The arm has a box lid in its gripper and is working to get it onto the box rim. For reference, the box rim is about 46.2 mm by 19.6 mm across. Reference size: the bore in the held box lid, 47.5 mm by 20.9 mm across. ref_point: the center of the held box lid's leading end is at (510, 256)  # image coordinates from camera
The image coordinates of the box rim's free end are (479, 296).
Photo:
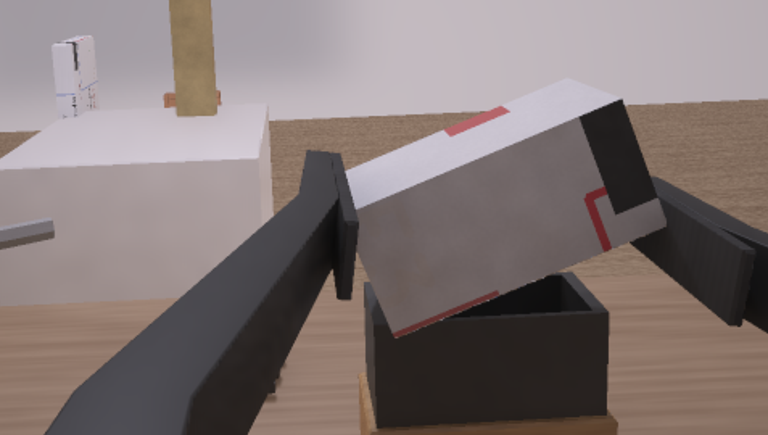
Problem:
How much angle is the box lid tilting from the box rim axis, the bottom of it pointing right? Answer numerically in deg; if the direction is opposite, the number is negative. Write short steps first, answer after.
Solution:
Bottom at (510, 256)
20 mm back along its center line: (473, 164)
If it were straight, that would be at (510, 157)
The difference has a component of 37.2 px left
At about 5.39 px/mm, that's 37.2 / 5.39 = 6.9 mm
Its rear end leans asin(6.9 / 20) = 20° that way, so its bottom points right
=> 20
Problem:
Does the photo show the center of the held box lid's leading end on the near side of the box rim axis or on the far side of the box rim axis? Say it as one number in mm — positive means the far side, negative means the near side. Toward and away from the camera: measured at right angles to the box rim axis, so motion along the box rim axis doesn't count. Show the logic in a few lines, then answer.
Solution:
Bottom at (510, 256), box rim at (479, 296)
Gap along the axis ≈ 11.5 mm
Pushed straight on, it lands at (509, 312)
Its miss has a component of 13.4 px to the near side
Scale that way ≈ 2.21 px/mm
Offset = 13.4 / 2.21 = 6.1 mm
=> -6.1
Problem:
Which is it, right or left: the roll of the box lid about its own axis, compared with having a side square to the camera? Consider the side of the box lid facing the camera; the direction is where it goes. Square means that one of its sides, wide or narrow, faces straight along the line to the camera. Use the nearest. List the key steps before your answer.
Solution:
Across its bottom, its midline runs from (386, 307) to (635, 204)
Square to the camera, that would run from (385, 300) to (642, 210)
So it's rolled about 7° right
=> right
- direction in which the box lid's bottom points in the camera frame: [0.39, 0.91, 0.15]
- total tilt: 21°
